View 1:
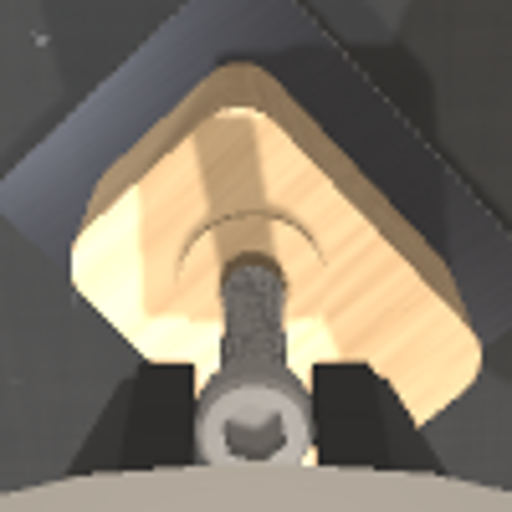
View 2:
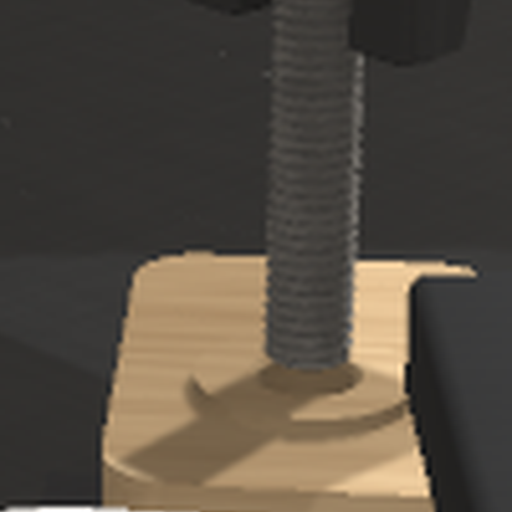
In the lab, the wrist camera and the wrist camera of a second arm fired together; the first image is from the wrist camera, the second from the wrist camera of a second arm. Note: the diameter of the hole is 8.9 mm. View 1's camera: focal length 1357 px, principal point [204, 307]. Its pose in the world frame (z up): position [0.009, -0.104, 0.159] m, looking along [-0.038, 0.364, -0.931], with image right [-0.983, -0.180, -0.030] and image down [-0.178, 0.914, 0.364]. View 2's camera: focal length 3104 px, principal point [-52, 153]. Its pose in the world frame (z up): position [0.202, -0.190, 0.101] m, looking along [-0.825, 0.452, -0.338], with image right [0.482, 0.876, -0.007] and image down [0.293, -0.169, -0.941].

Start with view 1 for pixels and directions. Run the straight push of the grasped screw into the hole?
Yes. It's lined up and straight, so push it straight in.
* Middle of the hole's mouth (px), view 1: [252, 286]
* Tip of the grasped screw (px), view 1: [253, 293]
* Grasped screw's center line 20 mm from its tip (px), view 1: [253, 353]
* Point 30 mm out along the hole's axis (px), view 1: [252, 380]
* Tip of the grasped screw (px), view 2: [307, 353]
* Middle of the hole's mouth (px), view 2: [305, 373]
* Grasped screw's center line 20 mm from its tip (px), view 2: [315, 139]
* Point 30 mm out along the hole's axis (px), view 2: [316, 48]
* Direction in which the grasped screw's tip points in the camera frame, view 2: [0.01, 0.94, 0.34]
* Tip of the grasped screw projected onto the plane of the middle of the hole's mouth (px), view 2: [307, 371]
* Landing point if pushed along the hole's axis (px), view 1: [253, 288]
